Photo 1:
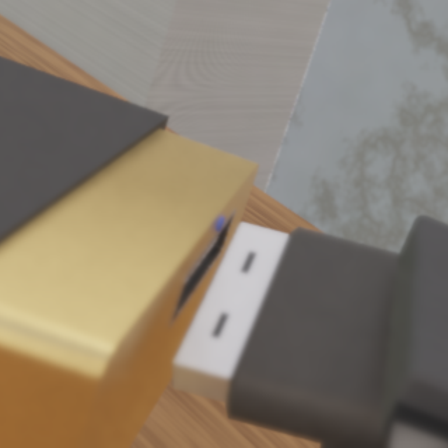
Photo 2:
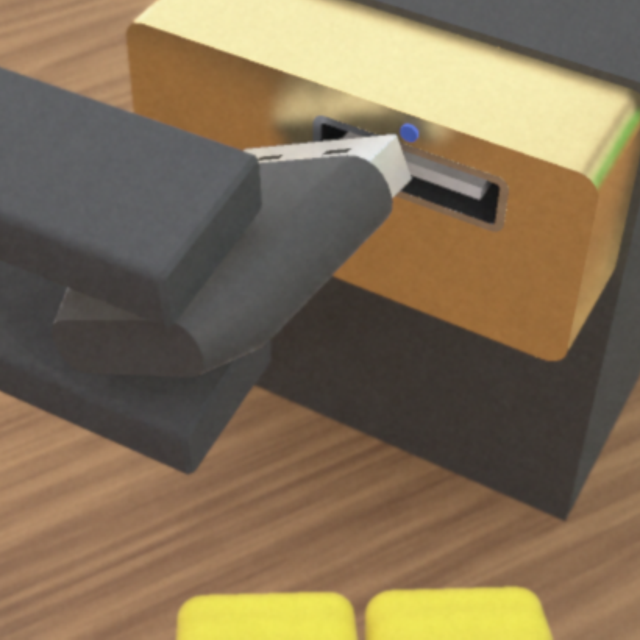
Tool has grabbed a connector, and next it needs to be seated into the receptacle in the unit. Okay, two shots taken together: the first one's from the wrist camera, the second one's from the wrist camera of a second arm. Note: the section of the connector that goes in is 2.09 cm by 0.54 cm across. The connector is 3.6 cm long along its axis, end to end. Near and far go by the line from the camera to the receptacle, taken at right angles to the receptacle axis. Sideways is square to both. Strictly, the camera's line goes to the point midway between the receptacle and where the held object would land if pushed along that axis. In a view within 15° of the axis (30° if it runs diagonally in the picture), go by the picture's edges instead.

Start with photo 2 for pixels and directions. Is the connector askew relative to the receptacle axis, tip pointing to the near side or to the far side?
far side
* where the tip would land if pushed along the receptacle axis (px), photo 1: (185, 291)
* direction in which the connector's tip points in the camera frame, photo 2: [0.53, -0.51, 0.67]
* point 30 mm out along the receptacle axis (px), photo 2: (268, 352)
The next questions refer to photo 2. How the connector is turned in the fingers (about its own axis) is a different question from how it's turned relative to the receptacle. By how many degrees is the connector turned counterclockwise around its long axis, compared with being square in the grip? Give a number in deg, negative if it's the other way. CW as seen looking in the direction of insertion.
28
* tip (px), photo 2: (326, 162)
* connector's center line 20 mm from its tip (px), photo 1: (369, 342)
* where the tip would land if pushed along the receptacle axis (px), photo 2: (338, 147)
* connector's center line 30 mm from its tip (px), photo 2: (164, 310)
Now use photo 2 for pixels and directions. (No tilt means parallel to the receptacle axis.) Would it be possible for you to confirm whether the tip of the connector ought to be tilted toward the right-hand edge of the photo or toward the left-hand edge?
It ought to be tilted toward the left-hand edge.
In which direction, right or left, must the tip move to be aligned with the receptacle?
right
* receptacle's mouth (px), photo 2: (407, 172)
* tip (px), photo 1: (208, 299)
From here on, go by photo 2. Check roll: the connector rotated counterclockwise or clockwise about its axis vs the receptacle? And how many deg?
counterclockwise, 27 degrees
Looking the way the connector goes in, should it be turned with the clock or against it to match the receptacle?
With it
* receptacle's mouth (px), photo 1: (205, 262)
